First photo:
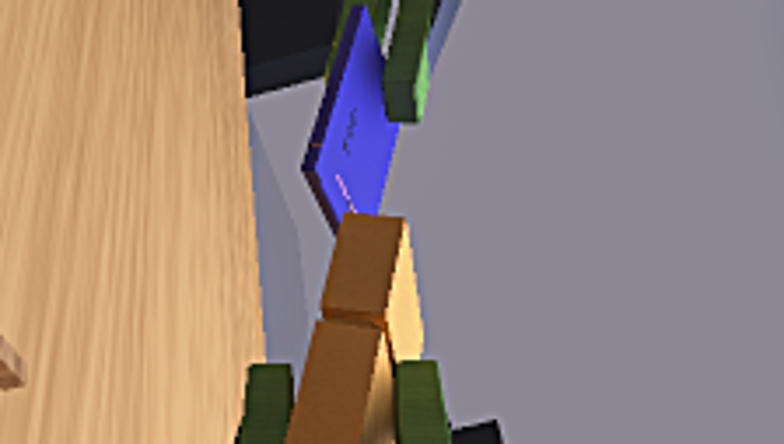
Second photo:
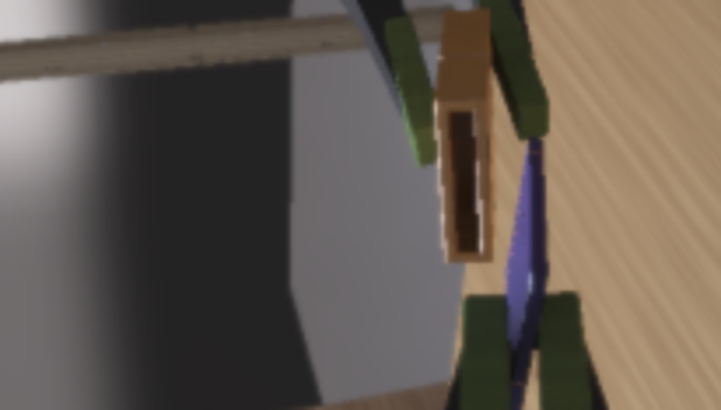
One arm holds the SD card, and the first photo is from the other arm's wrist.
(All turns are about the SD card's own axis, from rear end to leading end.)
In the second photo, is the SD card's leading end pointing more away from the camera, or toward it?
away
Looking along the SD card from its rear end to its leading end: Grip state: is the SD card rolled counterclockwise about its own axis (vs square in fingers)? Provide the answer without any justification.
no
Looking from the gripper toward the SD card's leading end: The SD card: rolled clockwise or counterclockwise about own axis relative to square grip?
clockwise
